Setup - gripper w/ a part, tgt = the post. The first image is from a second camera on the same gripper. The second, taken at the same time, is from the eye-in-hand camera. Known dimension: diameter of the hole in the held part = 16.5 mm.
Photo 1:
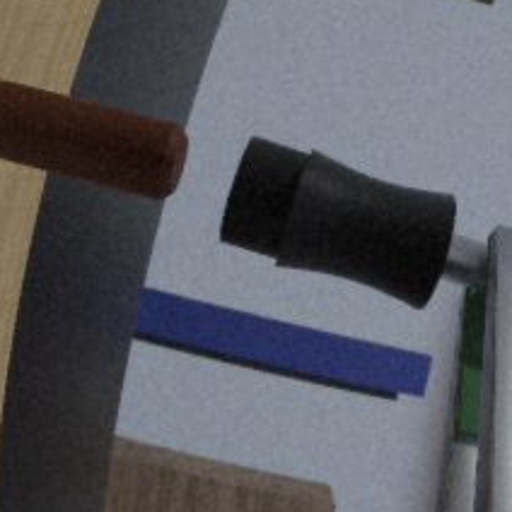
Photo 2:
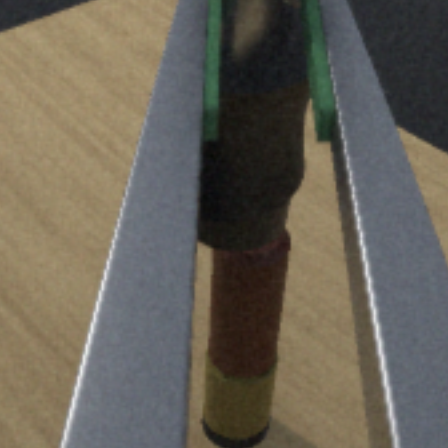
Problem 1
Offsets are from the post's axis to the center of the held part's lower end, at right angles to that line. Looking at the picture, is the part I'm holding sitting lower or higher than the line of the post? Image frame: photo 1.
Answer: lower
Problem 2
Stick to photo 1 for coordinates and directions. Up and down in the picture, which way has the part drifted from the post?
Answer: Down
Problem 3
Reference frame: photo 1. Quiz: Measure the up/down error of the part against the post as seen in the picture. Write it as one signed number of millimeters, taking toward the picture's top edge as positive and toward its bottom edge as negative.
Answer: -1.6 mm
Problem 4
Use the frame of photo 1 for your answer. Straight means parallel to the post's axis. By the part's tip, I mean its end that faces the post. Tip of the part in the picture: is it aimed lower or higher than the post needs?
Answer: higher
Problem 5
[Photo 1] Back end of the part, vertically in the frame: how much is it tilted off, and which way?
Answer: 3°, down
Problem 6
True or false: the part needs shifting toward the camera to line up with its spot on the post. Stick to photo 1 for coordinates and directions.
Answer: False
